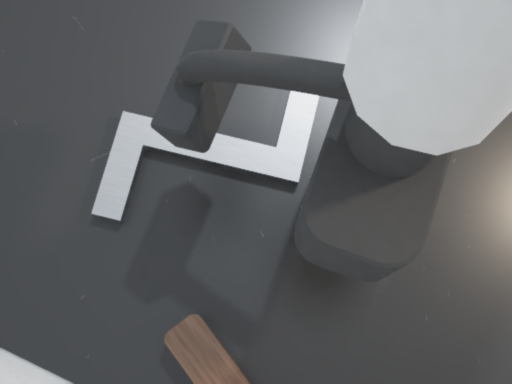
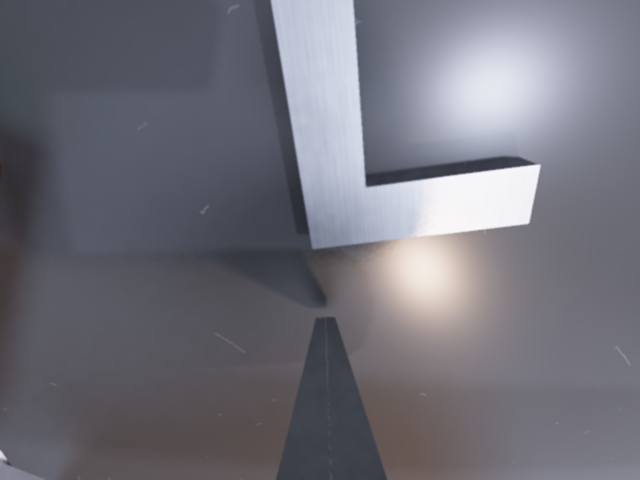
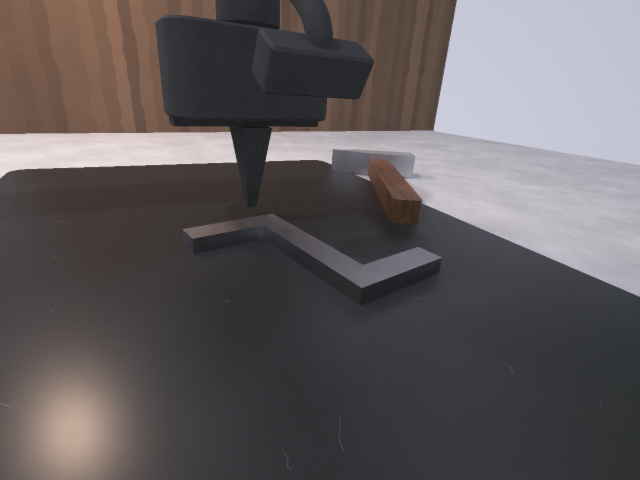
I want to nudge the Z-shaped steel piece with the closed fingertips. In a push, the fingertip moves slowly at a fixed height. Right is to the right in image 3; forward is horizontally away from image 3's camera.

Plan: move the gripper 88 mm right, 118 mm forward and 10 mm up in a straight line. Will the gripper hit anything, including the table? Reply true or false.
false
